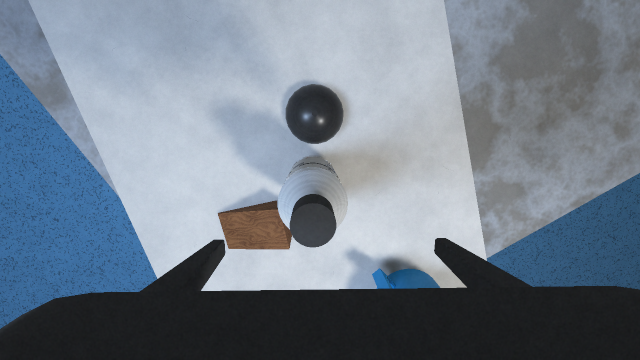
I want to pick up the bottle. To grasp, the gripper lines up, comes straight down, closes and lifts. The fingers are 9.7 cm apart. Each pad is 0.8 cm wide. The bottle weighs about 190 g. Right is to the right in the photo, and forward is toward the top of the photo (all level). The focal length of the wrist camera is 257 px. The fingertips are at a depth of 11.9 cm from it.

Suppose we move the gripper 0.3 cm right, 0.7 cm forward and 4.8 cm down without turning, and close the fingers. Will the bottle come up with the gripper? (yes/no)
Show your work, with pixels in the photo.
Open fingertips: (253, 201) and (404, 201)
Their height above the table: 13.0 cm
Way in: clear.
The fingers overlap it by 1.3 cm from their tips.
They meet a corner or a slope.
That's too steep for friction to hold.
Answer: no

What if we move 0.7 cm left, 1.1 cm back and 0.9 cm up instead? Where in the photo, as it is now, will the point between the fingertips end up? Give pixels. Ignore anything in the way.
(315, 277)

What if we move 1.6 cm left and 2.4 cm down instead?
(298, 227)
